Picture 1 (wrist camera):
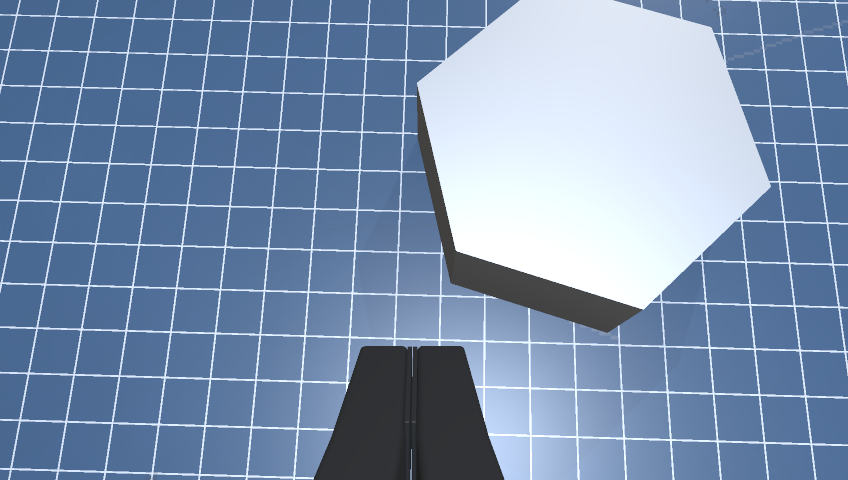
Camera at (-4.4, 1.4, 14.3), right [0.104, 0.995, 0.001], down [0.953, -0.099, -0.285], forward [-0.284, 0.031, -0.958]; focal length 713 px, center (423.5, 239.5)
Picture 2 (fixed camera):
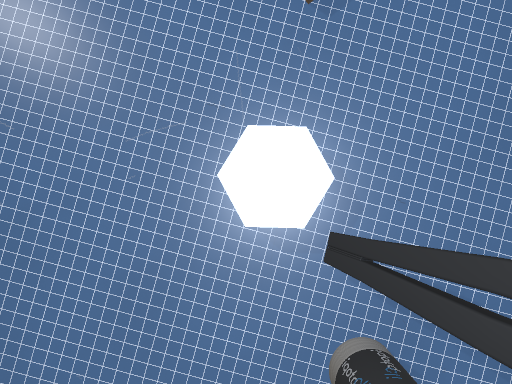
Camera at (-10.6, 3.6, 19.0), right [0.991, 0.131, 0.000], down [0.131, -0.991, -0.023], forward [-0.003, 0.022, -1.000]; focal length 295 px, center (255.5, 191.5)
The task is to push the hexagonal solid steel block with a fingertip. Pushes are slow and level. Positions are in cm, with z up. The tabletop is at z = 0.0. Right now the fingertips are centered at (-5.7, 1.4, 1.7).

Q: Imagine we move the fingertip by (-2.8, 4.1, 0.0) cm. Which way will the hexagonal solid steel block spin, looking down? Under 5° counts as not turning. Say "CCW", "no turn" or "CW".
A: CCW

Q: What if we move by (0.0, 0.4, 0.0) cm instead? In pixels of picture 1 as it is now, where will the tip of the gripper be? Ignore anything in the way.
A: (433, 374)

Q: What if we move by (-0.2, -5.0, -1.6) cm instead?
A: (159, 401)

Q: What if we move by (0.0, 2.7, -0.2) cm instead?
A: (565, 361)

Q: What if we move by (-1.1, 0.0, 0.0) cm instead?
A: (405, 313)

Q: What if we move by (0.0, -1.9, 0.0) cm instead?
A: (301, 388)

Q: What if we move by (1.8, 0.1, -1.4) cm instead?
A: (430, 479)

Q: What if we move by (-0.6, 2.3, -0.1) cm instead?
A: (535, 331)
